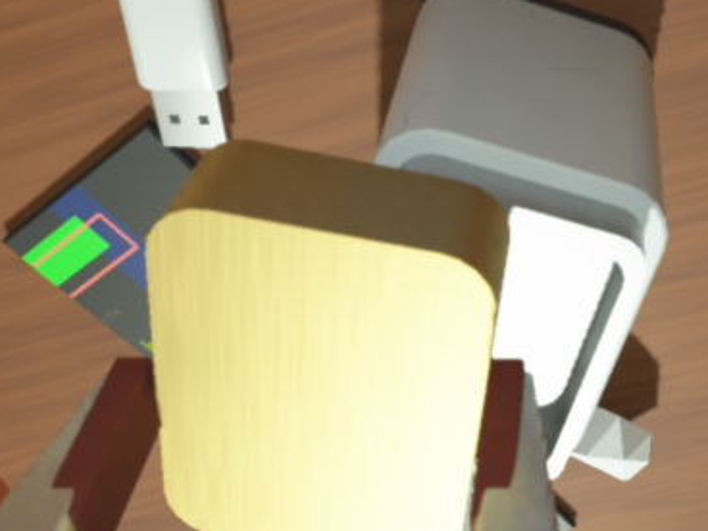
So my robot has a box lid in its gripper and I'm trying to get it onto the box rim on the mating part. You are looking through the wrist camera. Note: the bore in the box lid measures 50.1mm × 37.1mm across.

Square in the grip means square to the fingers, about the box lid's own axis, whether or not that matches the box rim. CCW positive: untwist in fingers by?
+11°

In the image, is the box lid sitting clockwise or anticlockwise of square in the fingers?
clockwise

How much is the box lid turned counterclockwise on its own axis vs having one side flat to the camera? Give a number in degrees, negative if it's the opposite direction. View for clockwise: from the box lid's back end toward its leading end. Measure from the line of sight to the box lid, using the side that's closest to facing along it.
+13

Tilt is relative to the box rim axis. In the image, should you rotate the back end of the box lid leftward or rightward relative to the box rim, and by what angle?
Rightward, 3°

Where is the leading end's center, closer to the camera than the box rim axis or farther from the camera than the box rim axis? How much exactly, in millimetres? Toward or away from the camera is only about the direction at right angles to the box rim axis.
Closer, 3.3 mm

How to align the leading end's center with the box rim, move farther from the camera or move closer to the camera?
Farther

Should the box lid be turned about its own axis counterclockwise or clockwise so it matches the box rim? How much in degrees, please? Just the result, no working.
Clockwise, 8°

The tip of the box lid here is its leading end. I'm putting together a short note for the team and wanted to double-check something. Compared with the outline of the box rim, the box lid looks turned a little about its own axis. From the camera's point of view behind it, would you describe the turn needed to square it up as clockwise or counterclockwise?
Clockwise

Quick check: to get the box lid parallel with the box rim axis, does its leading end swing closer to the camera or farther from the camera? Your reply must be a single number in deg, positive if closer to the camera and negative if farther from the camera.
0

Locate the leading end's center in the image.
(348,330)

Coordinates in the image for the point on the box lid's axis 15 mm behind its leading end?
(322,399)

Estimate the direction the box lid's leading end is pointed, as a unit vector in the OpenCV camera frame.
[0.05, -0.64, 0.77]

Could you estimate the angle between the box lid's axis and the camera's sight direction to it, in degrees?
39°

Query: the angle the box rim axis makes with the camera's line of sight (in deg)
38°

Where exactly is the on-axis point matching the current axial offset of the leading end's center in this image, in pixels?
(479,375)

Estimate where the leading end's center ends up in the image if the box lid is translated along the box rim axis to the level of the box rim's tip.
(355,306)
